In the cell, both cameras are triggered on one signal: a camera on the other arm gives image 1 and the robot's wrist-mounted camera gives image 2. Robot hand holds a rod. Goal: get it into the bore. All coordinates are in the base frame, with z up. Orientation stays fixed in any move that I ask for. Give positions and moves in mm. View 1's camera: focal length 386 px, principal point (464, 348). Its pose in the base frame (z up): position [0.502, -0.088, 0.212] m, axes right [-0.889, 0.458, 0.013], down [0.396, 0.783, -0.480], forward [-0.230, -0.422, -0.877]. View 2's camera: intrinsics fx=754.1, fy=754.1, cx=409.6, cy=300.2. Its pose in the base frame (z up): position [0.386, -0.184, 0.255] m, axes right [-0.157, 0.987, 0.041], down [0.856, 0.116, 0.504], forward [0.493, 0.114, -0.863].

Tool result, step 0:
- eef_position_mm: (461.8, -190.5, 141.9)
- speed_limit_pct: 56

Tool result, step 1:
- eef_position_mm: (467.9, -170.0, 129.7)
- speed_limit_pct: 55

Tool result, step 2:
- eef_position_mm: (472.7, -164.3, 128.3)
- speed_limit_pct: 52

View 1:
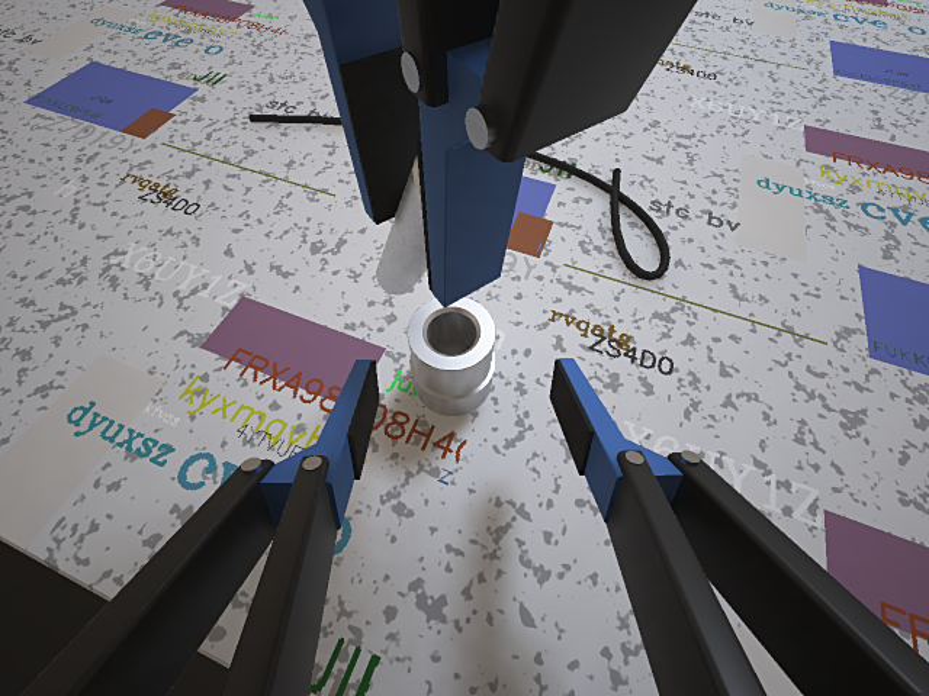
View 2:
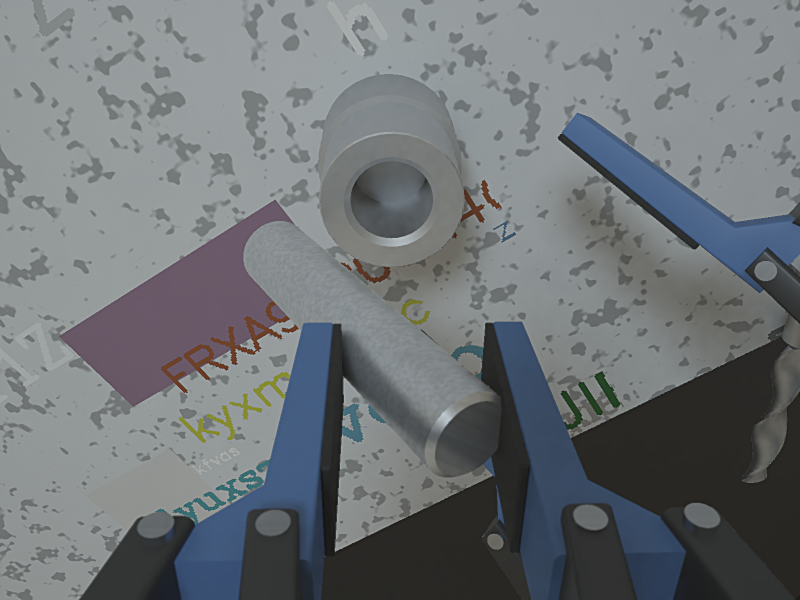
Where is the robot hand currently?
(472.7, -164.3, 128.3)
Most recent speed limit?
52%
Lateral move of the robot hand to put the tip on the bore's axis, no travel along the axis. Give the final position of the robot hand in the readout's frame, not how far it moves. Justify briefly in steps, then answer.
Now at (472.7, -164.3, 128.3)
Move by (-12.3, 29.2, 0.0)
x: 472.7 - 12.3 = 460.4
y: -164.3 + 29.2 = -135.1
z: 128.3 + 0.0 = 128.3
So: (460.4, -135.1, 128.3)
